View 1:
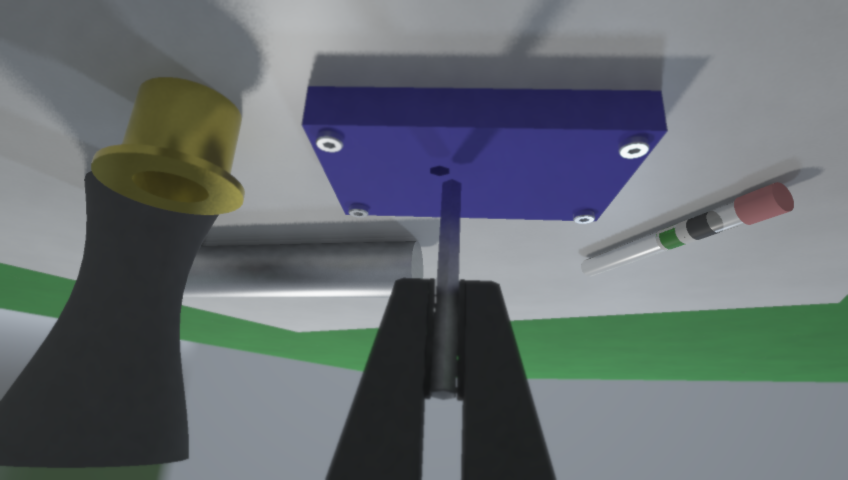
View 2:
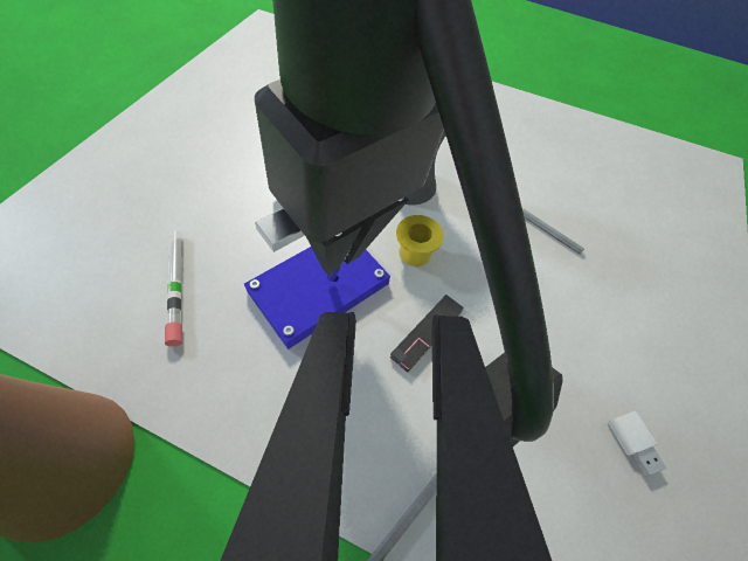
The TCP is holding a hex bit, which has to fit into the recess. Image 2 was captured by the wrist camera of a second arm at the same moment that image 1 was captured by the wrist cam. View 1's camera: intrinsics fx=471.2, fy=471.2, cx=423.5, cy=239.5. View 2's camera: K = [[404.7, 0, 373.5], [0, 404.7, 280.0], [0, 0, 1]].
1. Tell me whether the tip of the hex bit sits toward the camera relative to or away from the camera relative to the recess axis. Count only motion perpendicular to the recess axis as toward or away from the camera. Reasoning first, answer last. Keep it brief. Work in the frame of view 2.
View 2: leading end at [331, 277], recess at [334, 278]
View 1: leading end at [451, 185], recess at [439, 171]
Let g be the gap along the axis, d the offset away from view 2's camera, and s the offset to the right in view 2
s ≈ -2.4 mm
In view 2 it looks 0.4 mm out along the axis: 0.53 g + 0.85 d + 0.01 s = 0.4
In view 1 it looks 3.7 mm out along the axis: 0.88 g + 0.41 d - 0.25 s = 3.7
Solving: g = 4.6 mm, d = -2.4 mm
Answer: toward
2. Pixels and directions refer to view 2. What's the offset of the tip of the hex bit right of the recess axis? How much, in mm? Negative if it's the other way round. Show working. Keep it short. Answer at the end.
Leading end at [331, 277], recess at [334, 278]
Gap along the axis ≈ 4.7 mm
Pushed straight in, it lands at [331, 281]
Its miss has a component of 3.6 px left
Scale that way ≈ 1.5 px/mm
Offset = 3.6 / 1.5 = 2.4 mm
Answer: -2.4
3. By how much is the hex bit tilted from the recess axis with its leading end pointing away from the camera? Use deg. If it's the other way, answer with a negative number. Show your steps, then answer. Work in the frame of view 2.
Leading end at [331, 277]
10 mm back along its center line: [333, 273]
If it were straight, that would be at [330, 269]
The difference has a component of 3.3 px toward the camera
At about 1.31 px/mm, that's 3.3 / 1.31 = 2.5 mm
Its back end leans asin(2.5 / 10) = 14° that way, so its leading end points away from the camera
Answer: +14
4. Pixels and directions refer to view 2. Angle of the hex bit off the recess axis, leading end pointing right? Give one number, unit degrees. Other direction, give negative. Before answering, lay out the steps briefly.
Leading end at [331, 277]
10 mm back along its center line: [333, 273]
If it were straight, that would be at [330, 269]
The difference has a component of 2.7 px right
At about 1.58 px/mm, that's 2.7 / 1.58 = 1.7 mm
Its back end leans asin(1.7 / 10) = 10° that way, so its leading end points left
Answer: -10
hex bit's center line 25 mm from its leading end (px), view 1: [448, 263]
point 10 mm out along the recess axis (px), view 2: [334, 270]
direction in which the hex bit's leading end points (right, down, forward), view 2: [-0.25, 0.30, 0.92]
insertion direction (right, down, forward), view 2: [-0.06, 0.53, 0.85]
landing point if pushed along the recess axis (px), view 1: [452, 169]
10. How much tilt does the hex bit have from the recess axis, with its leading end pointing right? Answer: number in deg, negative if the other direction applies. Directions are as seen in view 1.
+1
